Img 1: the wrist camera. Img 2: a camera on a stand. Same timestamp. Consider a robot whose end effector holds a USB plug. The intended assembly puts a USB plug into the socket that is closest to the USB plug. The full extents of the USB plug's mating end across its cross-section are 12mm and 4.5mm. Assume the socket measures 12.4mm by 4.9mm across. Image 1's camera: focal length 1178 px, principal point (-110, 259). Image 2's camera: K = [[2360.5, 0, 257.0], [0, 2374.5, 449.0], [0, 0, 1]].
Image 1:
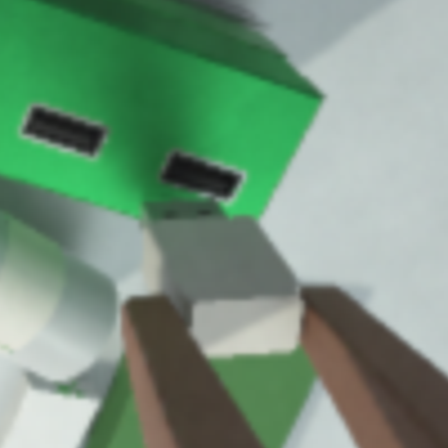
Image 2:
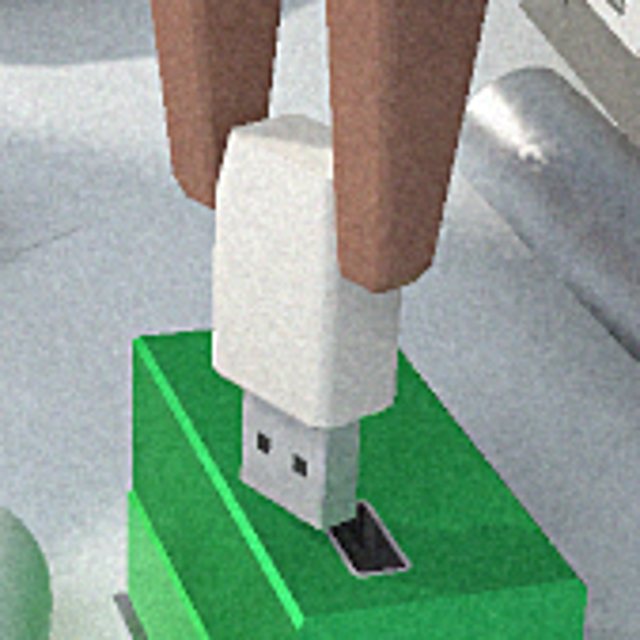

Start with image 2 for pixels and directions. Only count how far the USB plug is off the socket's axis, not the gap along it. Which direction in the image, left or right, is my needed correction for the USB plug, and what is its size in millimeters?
Right, 6.2 mm
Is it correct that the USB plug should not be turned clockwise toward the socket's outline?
No
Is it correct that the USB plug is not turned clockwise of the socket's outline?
Yes
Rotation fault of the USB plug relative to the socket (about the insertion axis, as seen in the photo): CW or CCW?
CCW
